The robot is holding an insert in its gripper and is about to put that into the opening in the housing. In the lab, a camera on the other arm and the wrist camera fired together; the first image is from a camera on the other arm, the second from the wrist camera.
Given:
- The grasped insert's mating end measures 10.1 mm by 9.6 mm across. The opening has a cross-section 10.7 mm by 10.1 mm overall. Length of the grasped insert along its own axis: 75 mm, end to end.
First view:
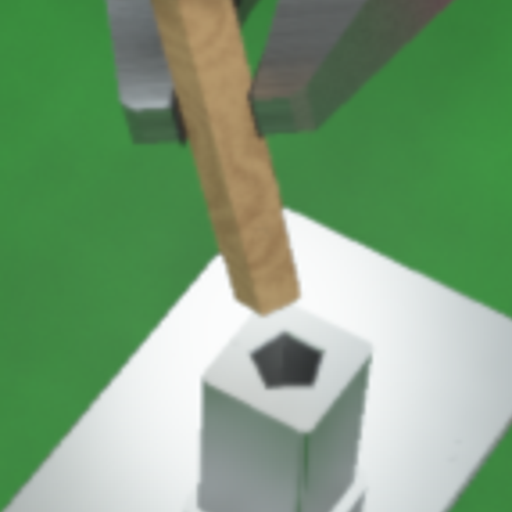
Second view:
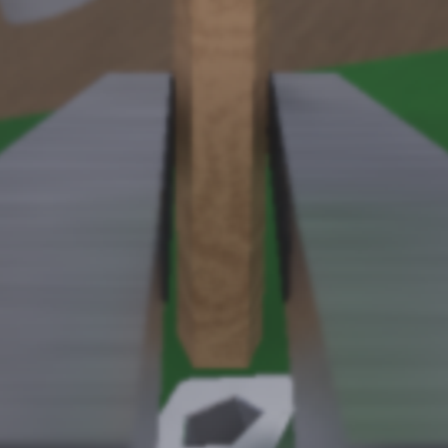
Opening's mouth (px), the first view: (287,361)
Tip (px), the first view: (271,295)
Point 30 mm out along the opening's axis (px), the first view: (300,215)
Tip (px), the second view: (220,347)
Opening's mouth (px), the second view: (219,422)
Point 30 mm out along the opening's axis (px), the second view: (146,207)
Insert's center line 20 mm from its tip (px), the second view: (221,203)
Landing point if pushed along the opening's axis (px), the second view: (245,424)
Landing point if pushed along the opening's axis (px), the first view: (267,346)
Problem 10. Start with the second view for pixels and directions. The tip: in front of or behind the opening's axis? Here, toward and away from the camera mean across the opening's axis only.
In front
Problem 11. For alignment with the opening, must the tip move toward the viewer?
No
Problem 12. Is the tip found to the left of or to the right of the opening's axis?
Right
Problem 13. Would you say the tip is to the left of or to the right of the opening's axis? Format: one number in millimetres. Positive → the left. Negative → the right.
-3.0
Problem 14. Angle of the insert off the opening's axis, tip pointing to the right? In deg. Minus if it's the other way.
-14.9
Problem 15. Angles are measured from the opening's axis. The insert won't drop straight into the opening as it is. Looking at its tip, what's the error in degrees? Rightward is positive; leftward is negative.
-14.9°
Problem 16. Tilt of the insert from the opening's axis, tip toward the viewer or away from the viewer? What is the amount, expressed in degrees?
Away, 11.5 degrees
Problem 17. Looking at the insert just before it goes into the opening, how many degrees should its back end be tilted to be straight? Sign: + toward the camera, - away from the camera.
-11.5°
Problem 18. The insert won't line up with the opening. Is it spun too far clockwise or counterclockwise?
It's spun 20.4° too far counterclockwise.
